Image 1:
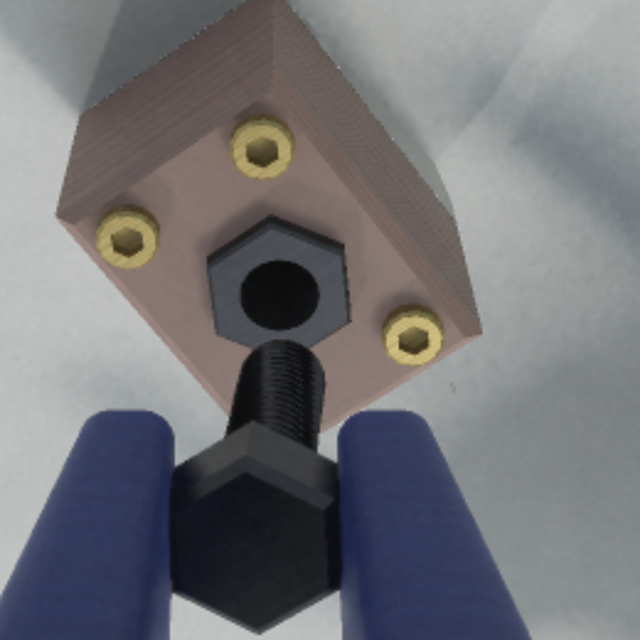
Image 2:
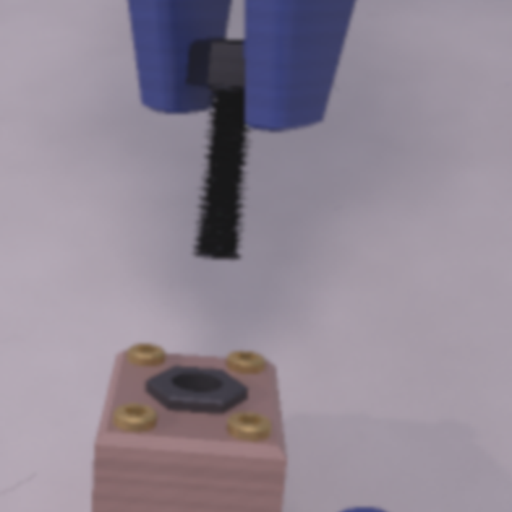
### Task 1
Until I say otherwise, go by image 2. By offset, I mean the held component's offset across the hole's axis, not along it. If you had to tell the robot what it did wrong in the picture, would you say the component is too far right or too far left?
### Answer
I'd say it's too far right.
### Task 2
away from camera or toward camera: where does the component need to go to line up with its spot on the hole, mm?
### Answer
toward camera, 2 mm
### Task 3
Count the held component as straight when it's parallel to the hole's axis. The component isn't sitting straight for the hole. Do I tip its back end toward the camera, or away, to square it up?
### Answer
Toward
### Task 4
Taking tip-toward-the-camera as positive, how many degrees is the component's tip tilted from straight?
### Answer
10 degrees
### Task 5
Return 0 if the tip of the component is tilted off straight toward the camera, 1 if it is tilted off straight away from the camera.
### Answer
0
